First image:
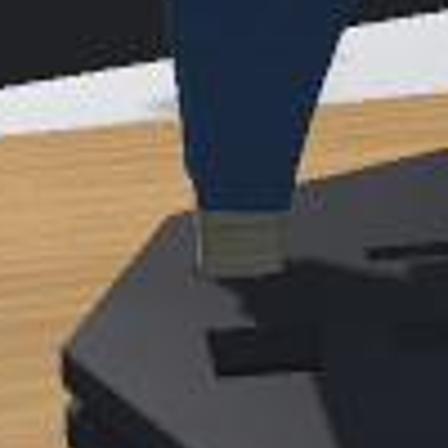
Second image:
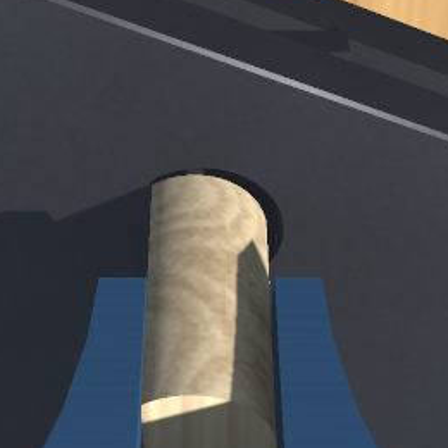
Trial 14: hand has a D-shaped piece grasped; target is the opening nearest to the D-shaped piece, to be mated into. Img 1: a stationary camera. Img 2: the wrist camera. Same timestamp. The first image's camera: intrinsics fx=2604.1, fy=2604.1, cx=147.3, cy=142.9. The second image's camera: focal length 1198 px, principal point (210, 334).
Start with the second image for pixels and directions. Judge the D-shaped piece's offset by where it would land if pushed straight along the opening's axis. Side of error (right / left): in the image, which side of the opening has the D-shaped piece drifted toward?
Left
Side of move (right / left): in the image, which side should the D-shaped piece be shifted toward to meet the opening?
Right
